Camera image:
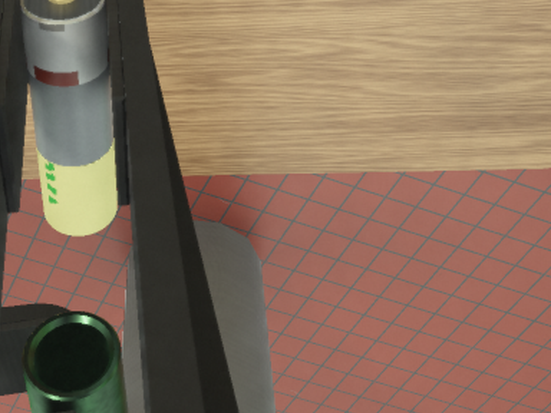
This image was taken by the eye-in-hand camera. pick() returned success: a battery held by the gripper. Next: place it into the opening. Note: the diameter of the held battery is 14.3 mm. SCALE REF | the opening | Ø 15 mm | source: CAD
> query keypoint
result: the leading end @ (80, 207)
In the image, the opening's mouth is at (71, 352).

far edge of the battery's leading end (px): (76, 180)
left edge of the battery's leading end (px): (44, 213)
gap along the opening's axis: 25.5 mm
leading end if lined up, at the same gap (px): (56, 260)
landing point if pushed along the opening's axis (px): (92, 297)
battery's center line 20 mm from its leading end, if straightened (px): (70, 128)
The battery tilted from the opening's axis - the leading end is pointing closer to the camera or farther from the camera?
farther
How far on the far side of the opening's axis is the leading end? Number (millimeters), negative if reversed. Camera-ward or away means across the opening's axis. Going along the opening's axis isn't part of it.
11.8
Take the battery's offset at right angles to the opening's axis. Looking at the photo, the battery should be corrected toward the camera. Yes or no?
Yes
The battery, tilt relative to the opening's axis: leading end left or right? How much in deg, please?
1.8 degrees left
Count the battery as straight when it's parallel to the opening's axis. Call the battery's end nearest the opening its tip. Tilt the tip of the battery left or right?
Right
